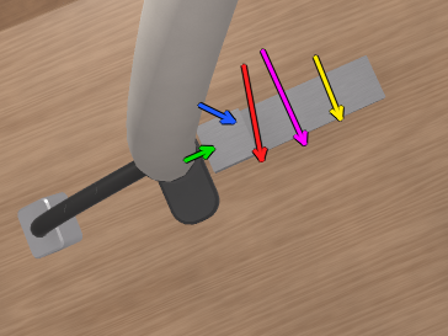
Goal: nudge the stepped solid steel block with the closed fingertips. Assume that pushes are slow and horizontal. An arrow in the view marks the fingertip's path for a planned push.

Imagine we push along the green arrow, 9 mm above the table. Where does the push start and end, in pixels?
From [185, 160] to [212, 148]

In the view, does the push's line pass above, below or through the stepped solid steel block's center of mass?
Through it

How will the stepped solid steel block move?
It slides along with almost no turn.
